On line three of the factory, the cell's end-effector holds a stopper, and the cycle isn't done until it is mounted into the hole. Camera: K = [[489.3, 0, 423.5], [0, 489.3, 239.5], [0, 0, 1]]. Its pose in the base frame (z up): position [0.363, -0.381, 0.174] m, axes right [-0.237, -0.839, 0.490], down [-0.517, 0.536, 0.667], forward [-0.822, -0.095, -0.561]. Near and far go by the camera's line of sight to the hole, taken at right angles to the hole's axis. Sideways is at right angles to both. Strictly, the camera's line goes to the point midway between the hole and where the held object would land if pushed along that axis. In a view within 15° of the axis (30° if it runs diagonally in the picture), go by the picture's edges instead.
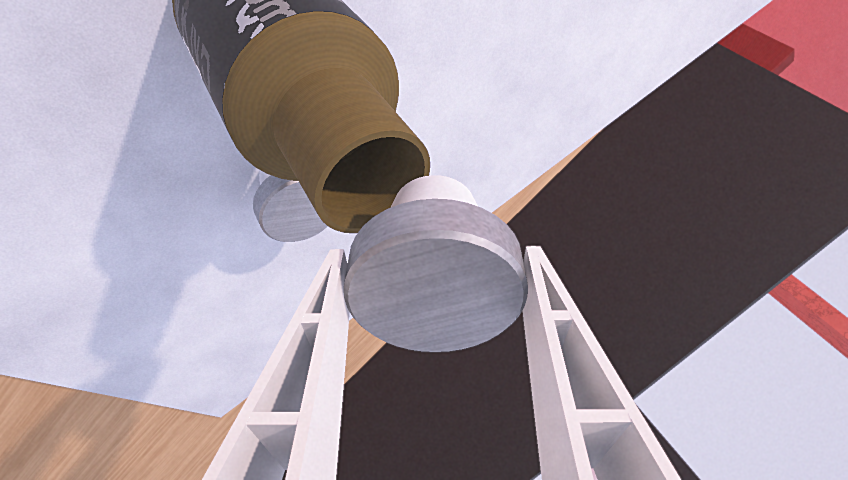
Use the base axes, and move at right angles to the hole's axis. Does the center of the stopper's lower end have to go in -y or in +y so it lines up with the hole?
+y

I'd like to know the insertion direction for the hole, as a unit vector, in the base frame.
[0.00, 0.00, -1.00]

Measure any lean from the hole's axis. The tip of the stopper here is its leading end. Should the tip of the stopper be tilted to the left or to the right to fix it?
The tip should be tilted to the left.

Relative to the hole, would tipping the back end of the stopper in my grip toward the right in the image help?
Yes

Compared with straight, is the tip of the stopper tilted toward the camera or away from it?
The tip is tilted 20° away from the camera.

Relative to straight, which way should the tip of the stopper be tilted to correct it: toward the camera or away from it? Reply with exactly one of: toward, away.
toward

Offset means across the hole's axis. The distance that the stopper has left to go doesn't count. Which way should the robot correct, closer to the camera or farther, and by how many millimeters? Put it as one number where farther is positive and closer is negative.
-8.7 mm

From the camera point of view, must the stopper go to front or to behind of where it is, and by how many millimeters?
To front, 8.7 mm

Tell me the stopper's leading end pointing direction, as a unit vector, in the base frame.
[-0.25, -0.44, -0.86]
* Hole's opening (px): x=375, y=185
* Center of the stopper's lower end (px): x=434, y=208
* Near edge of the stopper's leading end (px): x=418, y=177
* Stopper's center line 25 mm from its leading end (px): x=435, y=290
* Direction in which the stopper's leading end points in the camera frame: [0.01, -0.68, 0.73]
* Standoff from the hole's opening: 0.0088 m
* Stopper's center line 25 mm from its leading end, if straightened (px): x=495, y=286
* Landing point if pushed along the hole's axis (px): x=416, y=185
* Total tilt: 30 degrees
